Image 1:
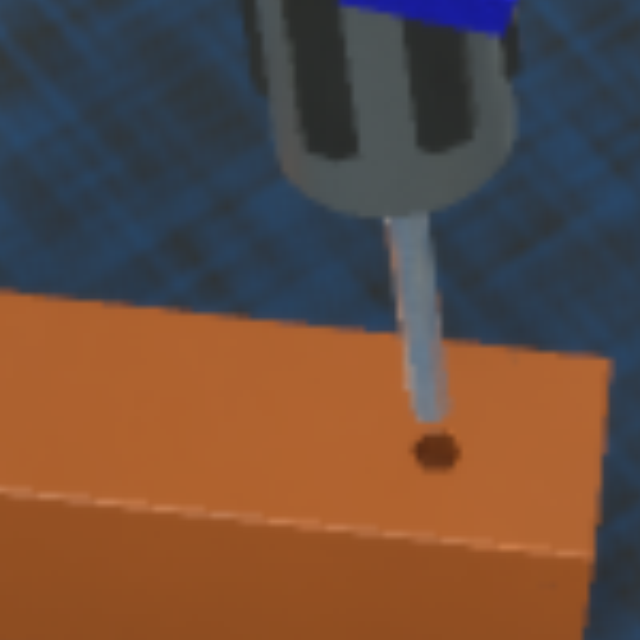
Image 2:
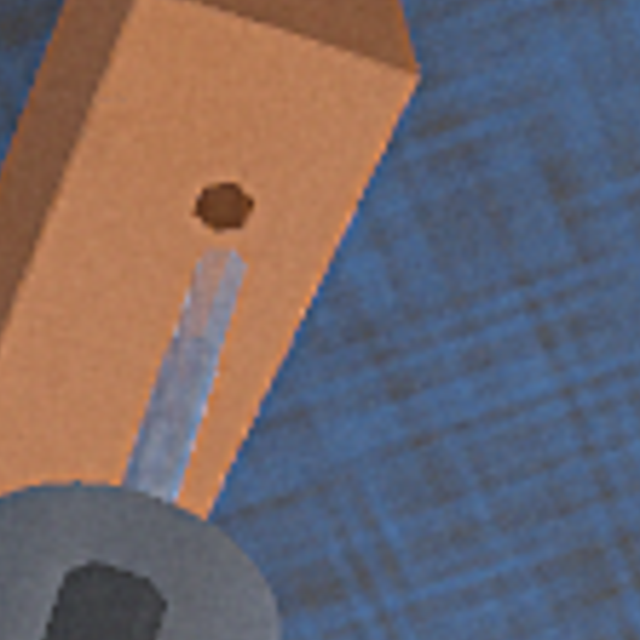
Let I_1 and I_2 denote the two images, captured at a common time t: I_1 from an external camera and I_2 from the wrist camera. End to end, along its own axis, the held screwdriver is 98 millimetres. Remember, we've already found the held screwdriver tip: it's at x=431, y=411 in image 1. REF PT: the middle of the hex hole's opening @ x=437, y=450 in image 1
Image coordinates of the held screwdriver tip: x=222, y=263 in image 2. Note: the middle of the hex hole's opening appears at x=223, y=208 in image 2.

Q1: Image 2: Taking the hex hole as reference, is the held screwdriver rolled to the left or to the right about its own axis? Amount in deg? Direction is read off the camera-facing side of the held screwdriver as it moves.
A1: Hard to tell from this view: probably between 25 deg left and 7 deg right. A closer look or another angle would help.

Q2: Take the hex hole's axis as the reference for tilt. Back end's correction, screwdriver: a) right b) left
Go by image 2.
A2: a

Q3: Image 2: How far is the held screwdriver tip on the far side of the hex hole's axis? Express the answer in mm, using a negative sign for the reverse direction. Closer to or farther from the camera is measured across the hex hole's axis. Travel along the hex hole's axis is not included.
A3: 0.7

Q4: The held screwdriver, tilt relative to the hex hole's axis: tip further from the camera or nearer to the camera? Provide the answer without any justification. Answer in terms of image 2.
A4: Nearer
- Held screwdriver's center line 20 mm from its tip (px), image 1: x=409, y=244
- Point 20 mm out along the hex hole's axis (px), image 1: x=451, y=325
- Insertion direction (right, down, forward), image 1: [-0.05, 0.63, 0.78]
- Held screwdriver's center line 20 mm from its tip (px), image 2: x=158, y=459
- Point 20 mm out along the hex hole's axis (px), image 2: x=240, y=374
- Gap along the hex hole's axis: 5.9 mm
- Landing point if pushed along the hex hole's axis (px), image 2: x=217, y=217
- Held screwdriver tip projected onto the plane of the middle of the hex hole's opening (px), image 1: x=427, y=448
